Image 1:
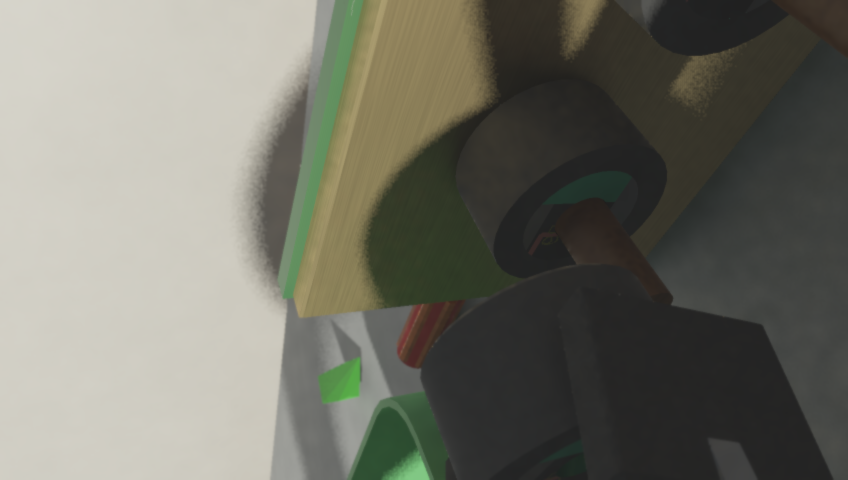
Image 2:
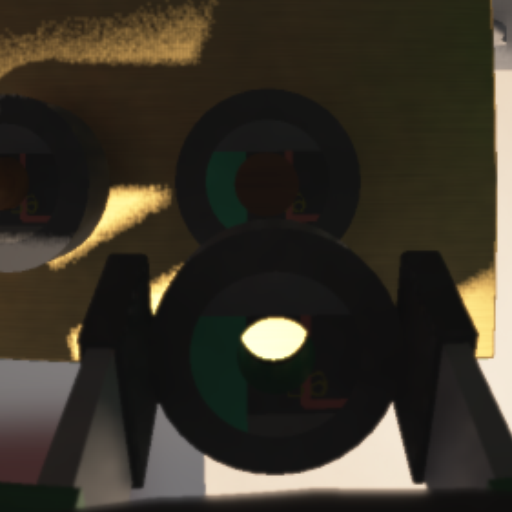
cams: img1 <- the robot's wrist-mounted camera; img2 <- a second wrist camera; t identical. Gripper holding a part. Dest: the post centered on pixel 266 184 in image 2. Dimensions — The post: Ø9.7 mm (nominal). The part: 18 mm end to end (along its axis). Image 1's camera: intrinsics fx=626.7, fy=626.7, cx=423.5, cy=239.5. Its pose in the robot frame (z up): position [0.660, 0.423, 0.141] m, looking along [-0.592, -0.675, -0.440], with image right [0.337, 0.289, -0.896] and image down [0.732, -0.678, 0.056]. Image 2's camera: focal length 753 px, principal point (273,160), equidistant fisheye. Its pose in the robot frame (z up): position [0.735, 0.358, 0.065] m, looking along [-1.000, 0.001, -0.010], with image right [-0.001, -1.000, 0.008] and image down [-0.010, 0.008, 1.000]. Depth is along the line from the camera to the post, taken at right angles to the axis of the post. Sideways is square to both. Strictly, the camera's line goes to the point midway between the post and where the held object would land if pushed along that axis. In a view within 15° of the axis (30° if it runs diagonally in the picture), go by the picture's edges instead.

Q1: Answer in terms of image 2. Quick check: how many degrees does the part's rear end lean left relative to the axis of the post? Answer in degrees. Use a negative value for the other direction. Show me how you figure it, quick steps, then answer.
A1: Leading end at (273,327)
10 mm back along its center line: (274,342)
If it were straight, that would be at (273,342)
The difference has a component of 1.5 px right
At about 7.21 px/mm, that's 1.5 / 7.21 = 0.2 mm
Its rear end leans asin(0.2 / 10) = 1° that way, so its leading end points left
So: -1
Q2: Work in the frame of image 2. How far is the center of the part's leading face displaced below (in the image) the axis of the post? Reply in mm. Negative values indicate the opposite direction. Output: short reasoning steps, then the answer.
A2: Leading end at (273,327), post at (266,184)
Gap along the axis ≈ 0.5 mm
Pushed straight on, it lands at (273,326)
Its miss has a component of 142.4 px down in the image
Scale that way ≈ 6.59 px/mm
Offset = 142.4 / 6.59 = 21.6 mm
So: 21.6
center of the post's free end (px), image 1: (644,312)
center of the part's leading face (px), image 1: (529,335)
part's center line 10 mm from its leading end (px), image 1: (562,398)
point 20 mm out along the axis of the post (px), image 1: (724,429)
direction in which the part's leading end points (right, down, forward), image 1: [-0.33, -0.75, 0.58]
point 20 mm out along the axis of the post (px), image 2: (264,187)
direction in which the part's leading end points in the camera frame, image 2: [-0.02, 0.01, 1.00]
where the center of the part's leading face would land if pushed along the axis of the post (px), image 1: (528,332)
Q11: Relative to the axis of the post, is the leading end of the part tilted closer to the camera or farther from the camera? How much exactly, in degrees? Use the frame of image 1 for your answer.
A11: closer, 1°
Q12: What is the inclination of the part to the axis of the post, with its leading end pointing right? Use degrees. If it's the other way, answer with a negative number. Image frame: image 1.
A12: 1
